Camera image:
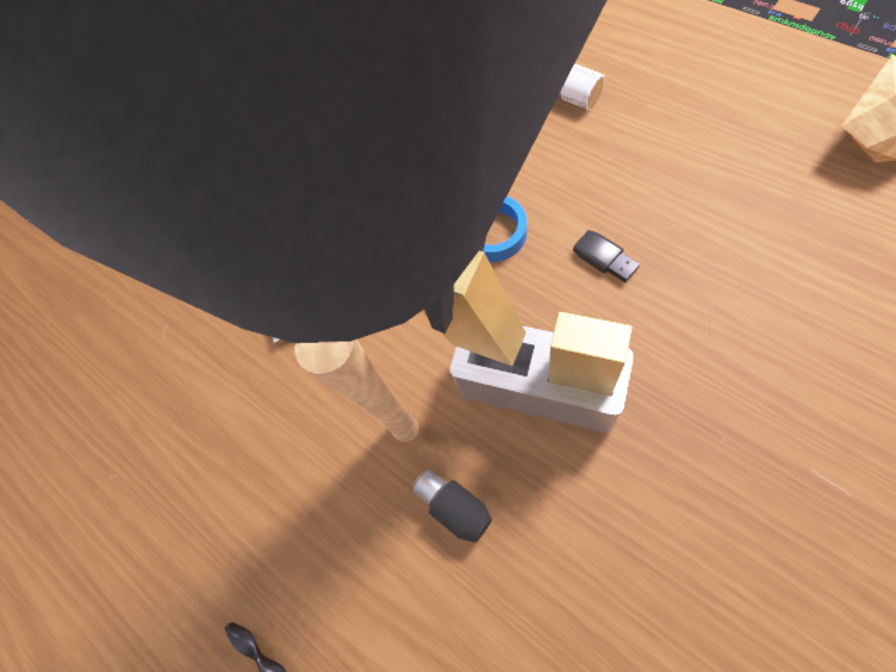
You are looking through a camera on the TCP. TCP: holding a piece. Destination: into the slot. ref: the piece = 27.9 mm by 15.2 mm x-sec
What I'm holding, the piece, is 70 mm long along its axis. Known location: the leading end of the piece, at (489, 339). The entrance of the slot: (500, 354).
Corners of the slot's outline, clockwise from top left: (475, 332), (535, 345), (527, 376), (466, 362)
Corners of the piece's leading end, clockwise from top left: (467, 314), (526, 333), (512, 366), (453, 345)
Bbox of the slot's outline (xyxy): [466, 332, 535, 376]
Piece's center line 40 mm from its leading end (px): (461, 301)
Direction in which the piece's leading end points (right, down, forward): [0.31, 0.34, 0.89]
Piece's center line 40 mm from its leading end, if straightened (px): (479, 297)
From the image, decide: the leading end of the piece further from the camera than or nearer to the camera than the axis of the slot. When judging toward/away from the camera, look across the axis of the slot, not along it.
Nearer
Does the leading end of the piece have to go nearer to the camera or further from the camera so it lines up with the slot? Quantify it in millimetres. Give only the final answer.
Further, 2.7 mm
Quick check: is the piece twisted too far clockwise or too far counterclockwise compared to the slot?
clockwise
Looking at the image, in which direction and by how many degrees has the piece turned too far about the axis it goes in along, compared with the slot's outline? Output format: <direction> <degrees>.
clockwise 9
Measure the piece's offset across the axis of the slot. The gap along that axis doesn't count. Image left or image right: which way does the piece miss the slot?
Image left
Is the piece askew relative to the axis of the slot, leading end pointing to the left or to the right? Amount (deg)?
Right, 9°
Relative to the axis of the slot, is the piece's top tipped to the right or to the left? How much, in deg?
Left, 9°
